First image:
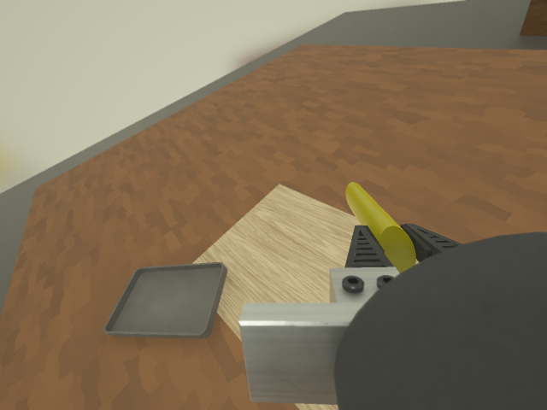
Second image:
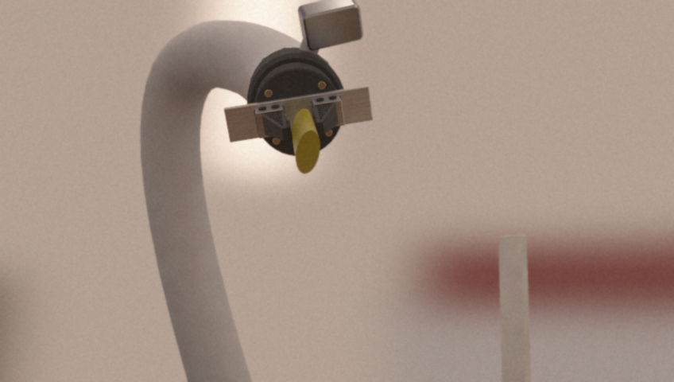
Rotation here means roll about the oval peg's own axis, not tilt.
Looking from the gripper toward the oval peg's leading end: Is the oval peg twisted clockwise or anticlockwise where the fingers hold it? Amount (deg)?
19.4° anticlockwise
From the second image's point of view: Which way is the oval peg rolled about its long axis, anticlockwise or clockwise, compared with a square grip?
clockwise
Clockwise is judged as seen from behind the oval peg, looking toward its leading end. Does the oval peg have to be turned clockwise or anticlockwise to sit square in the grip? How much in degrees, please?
19.4° clockwise
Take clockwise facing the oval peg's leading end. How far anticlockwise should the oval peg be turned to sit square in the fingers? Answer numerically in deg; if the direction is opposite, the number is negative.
19.4
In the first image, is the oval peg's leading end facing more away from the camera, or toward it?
away
